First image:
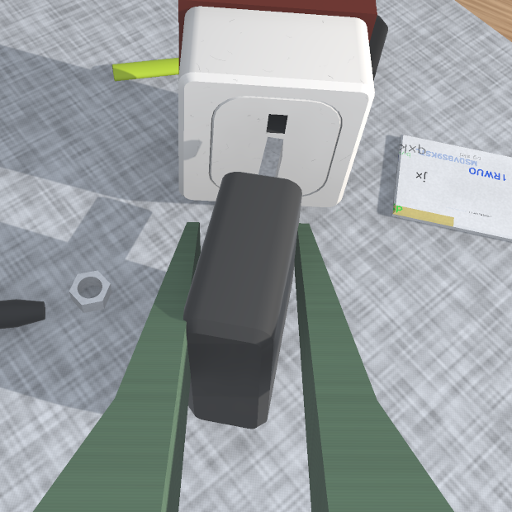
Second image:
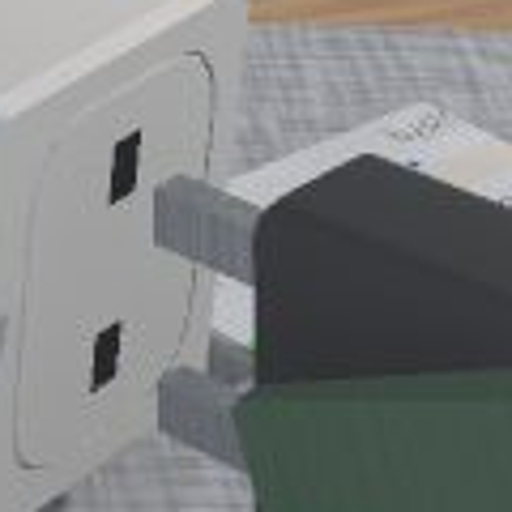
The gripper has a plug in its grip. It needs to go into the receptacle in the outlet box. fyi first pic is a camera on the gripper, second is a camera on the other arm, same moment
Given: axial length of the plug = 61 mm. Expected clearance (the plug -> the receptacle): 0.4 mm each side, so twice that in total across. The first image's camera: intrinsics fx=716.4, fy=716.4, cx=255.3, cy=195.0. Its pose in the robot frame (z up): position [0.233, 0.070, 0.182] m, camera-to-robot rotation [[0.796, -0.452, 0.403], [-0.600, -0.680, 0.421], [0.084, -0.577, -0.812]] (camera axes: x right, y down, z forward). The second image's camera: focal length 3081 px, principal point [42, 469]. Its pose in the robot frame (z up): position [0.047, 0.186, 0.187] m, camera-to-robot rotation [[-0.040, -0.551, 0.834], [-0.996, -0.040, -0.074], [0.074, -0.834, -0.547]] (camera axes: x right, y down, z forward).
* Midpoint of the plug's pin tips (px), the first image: [273, 174]
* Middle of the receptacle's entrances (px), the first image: [272, 151]
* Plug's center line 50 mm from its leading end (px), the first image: [235, 339]
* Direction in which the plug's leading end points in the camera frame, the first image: [0.18, -0.74, 0.65]
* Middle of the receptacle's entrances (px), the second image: [115, 264]
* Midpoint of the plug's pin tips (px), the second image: [165, 303]
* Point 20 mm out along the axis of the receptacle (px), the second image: [282, 332]
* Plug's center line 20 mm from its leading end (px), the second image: [314, 371]
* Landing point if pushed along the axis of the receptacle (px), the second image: [115, 283]
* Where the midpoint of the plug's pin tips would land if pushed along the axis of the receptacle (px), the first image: [273, 156]
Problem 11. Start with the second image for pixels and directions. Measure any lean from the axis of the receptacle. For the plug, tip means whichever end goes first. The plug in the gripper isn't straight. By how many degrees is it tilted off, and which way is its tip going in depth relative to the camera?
11°, tip away from the camera
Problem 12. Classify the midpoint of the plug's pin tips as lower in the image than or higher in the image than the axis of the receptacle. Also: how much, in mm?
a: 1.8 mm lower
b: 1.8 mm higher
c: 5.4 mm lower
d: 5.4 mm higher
a
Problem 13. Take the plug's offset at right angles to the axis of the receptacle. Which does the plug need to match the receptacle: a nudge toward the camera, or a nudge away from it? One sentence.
It needs a nudge toward the camera.
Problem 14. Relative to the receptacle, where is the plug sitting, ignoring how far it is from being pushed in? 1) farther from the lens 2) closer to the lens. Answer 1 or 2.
1
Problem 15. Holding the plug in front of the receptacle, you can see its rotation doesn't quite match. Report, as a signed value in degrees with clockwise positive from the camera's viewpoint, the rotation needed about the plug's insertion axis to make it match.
+4 degrees
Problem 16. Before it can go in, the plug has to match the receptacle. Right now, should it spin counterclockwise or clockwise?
clockwise
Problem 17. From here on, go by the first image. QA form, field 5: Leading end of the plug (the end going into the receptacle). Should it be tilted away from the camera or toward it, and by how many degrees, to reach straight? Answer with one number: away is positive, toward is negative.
-6°
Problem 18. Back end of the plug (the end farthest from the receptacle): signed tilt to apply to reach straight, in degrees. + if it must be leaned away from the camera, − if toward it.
6°
